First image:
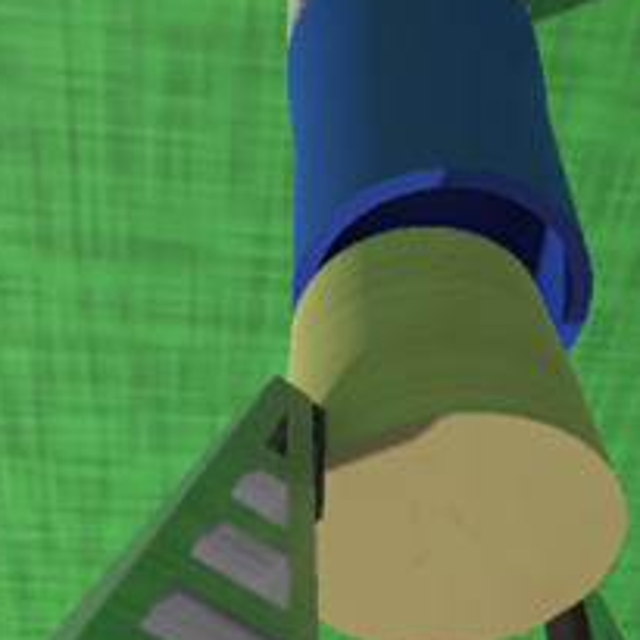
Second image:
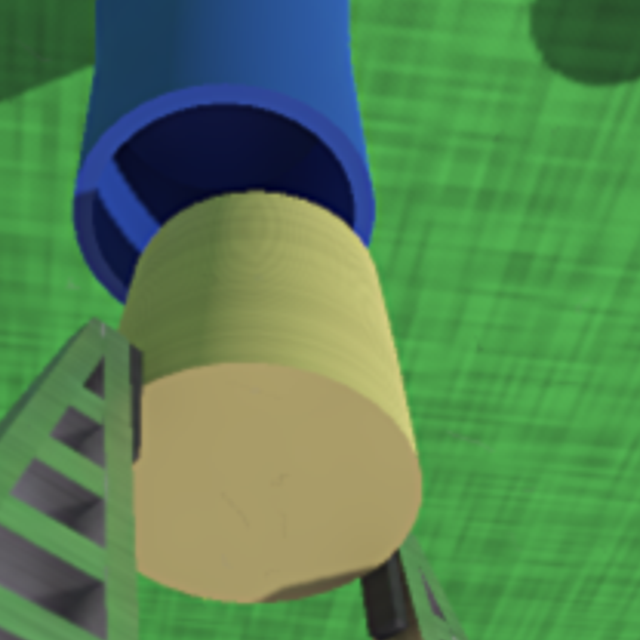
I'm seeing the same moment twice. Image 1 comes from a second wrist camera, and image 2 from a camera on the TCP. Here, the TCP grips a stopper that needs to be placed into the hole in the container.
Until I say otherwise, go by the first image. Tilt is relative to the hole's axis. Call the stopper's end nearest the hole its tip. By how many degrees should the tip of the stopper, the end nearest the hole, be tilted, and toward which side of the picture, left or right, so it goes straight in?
2.3° to the right
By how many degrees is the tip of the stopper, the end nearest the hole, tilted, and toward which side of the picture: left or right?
2.3° to the left
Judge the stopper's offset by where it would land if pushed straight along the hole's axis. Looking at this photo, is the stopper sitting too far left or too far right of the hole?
It's sitting too far left.
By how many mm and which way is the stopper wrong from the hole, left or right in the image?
3.5 mm left
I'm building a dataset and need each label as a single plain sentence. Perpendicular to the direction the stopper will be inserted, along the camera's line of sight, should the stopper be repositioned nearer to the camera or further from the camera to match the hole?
It should be repositioned further from the camera.
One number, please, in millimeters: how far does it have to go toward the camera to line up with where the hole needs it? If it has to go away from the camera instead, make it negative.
-4.2 mm
